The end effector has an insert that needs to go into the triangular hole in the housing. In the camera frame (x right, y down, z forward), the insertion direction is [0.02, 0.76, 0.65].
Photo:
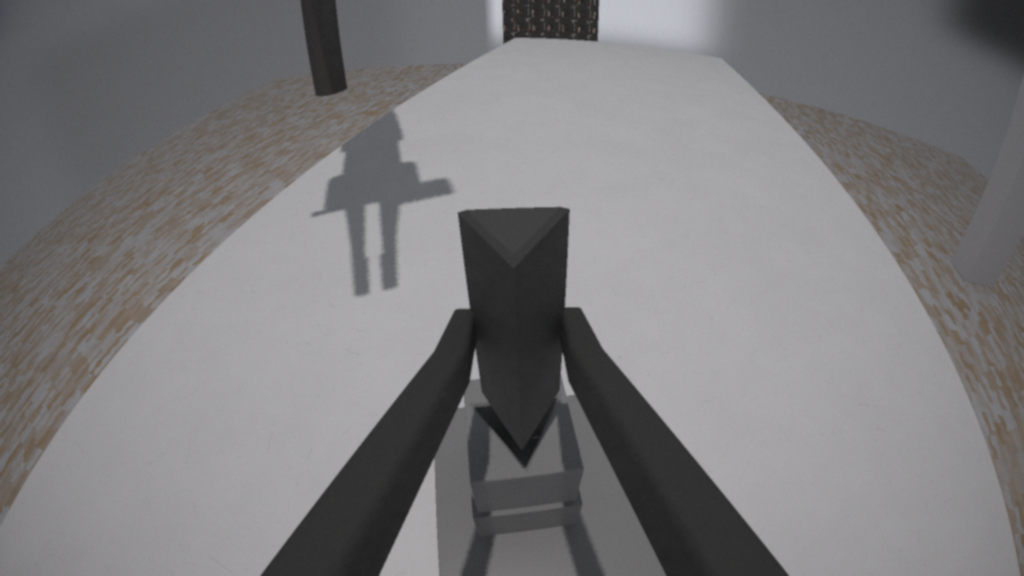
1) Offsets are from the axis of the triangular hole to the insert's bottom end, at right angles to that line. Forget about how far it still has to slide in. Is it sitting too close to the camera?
Yes

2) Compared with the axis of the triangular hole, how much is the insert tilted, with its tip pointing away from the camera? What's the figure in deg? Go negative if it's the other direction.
-1

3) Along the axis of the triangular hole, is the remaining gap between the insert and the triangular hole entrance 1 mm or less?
No

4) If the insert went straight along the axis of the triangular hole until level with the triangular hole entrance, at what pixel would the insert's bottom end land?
(521, 433)

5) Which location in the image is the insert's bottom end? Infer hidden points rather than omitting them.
(521, 412)

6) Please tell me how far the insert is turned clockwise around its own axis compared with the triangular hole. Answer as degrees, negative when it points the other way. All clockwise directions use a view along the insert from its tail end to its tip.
+7

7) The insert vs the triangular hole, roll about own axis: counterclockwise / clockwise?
Clockwise

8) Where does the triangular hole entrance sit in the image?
(519, 421)

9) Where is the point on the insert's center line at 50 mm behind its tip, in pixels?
(515, 276)

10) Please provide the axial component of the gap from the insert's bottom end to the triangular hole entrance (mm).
12.3 mm

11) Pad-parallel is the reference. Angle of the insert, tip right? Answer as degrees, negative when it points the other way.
+1

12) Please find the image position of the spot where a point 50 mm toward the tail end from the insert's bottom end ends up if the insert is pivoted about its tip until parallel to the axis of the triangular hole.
(518, 280)
